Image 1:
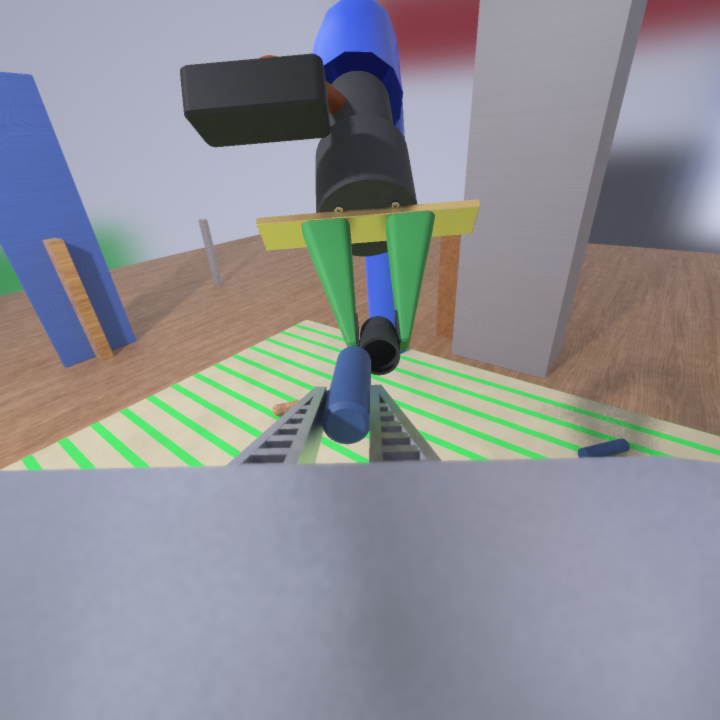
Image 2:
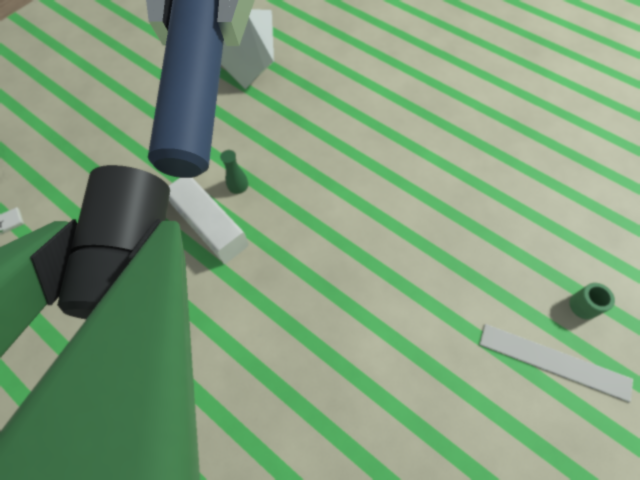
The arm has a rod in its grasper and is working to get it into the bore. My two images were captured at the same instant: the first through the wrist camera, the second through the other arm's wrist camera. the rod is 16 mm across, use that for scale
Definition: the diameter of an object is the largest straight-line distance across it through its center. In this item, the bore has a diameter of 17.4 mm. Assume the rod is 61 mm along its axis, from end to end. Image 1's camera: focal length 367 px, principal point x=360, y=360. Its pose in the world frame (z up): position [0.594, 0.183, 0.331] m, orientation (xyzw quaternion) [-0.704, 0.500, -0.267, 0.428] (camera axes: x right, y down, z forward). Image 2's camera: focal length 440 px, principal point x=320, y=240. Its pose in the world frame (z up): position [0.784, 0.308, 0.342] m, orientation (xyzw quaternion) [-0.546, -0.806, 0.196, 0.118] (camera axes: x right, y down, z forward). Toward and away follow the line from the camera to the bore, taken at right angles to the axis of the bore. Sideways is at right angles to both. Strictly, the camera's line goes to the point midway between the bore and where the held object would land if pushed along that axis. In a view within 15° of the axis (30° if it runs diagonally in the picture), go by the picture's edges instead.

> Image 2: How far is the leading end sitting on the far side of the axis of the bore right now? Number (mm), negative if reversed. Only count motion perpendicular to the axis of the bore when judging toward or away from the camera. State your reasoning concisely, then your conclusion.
Image 2: leading end at x=178, y=168, bore at x=131, y=184
Image 1: leading end at x=354, y=360, bore at x=379, y=356
Let g be the gap along the axis, d the offset away from image 2's camera, and s the offset to the right in image 2
s ≈ 10.8 mm
In image 2 it looks 6.9 mm out along the axis: 0.91 g - 0.42 d + 0.02 s = 6.9
In image 1 it looks 1.1 mm out along the axis: 0.4 g + 0.84 d + 0.37 s = 1.1
Solving: g = 4.7 mm, d = -5.7 mm
Answer: -5.7
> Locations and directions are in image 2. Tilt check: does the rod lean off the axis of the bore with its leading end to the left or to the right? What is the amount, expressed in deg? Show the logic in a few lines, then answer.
Leading end at x=178, y=168
50 mm back along its center line: x=198, y=18
If it were straight, that would be at x=201, y=27
The difference has a component of 5.0 px to the left
At about 3.5 px/mm, that's 5.0 / 3.5 = 1.4 mm
Its rear end leans asin(1.4 / 50) = 2° that way, so its leading end points to the right
Answer: 2 degrees right
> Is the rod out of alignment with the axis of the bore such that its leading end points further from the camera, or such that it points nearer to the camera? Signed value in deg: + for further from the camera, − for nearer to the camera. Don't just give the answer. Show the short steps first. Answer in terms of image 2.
Leading end at x=178, y=168
50 mm back along its center line: x=198, y=18
If it were straight, that would be at x=201, y=27
The difference has a component of 8.0 px nearer to the camera
At about 2.46 px/mm, that's 8.0 / 2.46 = 3.3 mm
Its rear end leans asin(3.3 / 50) = 4° that way, so its leading end points further from the camera
Answer: 4
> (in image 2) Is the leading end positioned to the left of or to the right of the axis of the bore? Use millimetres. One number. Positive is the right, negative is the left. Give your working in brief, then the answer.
Leading end at x=178, y=168, bore at x=131, y=184
Gap along the axis ≈ 4.8 mm
Pushed straight in, it lands at x=175, y=184
Its miss has a component of 43.5 px to the right
Scale that way ≈ 4.02 px/mm
Offset = 43.5 / 4.02 = 10.8 mm
Answer: 10.8
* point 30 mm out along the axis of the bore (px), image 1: x=381, y=385
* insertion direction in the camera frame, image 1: [0.02, -0.40, 0.91]
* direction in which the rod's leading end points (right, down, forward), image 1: [0.03, -0.34, 0.94]
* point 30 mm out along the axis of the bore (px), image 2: x=150, y=93
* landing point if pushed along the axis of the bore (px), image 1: x=354, y=356
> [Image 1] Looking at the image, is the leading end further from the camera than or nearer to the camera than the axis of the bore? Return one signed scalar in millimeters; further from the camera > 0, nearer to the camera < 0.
0.2
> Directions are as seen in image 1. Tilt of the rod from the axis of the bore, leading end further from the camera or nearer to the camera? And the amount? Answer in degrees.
4 degrees further
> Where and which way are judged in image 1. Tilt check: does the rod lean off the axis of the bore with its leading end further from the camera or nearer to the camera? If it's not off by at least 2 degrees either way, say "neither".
further
